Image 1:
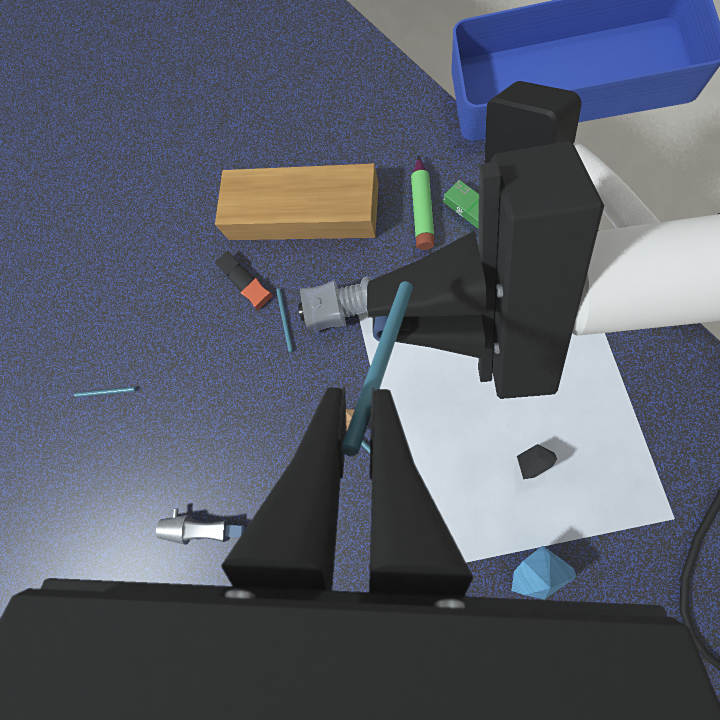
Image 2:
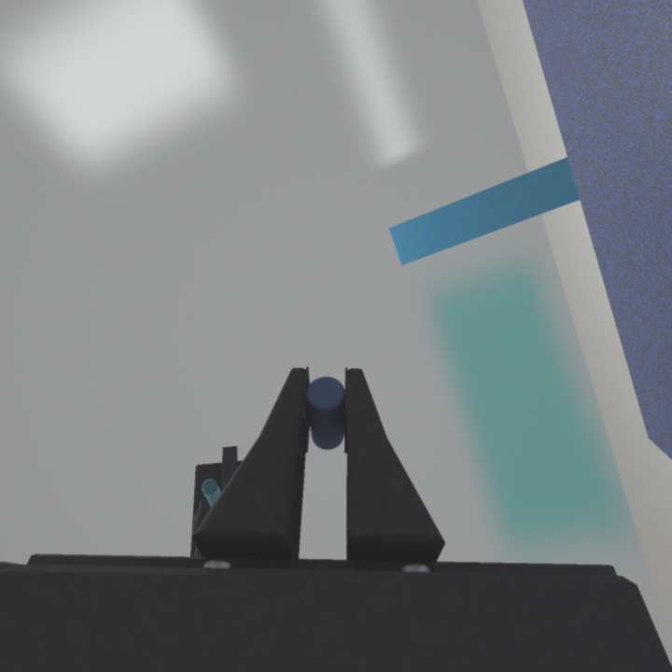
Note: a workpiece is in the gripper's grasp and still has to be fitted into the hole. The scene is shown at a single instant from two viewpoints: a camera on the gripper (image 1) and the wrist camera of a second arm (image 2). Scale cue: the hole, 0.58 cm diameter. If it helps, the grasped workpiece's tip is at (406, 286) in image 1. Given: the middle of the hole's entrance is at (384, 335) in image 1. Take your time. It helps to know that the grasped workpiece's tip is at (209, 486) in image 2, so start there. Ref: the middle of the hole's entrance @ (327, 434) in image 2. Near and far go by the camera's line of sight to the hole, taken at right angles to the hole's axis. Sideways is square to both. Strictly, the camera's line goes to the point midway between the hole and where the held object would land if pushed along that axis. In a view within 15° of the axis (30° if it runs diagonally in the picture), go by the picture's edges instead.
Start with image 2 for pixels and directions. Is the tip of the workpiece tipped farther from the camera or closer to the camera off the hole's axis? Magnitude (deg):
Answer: closer, 10°
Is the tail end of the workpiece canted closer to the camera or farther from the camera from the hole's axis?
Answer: farther
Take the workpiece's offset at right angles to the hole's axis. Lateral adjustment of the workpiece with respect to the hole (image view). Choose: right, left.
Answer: Right
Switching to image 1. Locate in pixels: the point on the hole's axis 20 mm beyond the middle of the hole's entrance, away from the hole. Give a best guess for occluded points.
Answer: (379, 375)
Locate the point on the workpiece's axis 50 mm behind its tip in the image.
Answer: (368, 397)
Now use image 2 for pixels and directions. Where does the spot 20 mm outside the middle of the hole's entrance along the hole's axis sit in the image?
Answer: (328, 461)
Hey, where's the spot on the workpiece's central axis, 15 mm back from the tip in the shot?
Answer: (214, 496)
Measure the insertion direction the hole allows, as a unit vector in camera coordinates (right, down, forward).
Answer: [-0.01, -0.62, -0.78]
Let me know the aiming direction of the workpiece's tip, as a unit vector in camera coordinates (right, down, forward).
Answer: [0.14, -0.52, -0.84]
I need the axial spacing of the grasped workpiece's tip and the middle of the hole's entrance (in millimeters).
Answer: 7 mm
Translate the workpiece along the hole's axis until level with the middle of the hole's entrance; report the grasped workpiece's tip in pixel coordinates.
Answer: (204, 478)
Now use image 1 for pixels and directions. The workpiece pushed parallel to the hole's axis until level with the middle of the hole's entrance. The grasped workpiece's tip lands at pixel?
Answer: (407, 272)
